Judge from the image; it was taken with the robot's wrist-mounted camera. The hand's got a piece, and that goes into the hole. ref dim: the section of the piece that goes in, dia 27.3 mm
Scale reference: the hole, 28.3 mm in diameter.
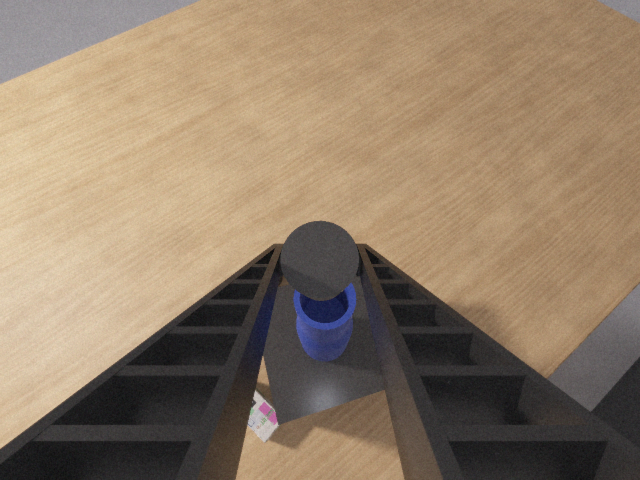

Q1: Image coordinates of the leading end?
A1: (321, 274)
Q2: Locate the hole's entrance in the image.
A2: (324, 297)
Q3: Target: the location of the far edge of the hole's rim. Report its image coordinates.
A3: (324, 273)
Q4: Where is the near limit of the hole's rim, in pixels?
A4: (325, 323)
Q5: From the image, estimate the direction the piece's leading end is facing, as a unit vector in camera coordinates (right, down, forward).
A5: [0.02, 0.24, 0.97]
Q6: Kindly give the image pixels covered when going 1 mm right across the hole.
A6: 1.8
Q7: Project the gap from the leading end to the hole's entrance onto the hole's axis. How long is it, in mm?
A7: 27.6 mm
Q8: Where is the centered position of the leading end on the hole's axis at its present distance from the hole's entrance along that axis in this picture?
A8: (325, 282)
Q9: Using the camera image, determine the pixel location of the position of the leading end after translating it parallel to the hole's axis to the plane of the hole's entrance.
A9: (321, 291)
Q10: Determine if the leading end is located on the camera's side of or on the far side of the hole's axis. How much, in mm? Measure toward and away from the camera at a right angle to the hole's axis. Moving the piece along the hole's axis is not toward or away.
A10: 3.9 mm to the far side
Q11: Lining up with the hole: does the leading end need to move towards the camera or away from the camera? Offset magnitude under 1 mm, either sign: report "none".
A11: Towards
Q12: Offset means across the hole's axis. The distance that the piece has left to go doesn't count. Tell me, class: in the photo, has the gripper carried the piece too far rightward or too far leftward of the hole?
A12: It has carried it too far leftward.
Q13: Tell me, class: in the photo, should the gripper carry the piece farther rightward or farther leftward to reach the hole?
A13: It should carry it farther rightward.
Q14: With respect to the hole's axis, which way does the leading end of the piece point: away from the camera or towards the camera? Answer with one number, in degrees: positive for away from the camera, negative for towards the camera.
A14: 11.6
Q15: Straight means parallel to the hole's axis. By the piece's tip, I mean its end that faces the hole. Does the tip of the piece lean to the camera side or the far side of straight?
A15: It leans to the far side, by 11.6°.
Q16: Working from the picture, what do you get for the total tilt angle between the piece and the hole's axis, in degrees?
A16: 11.6
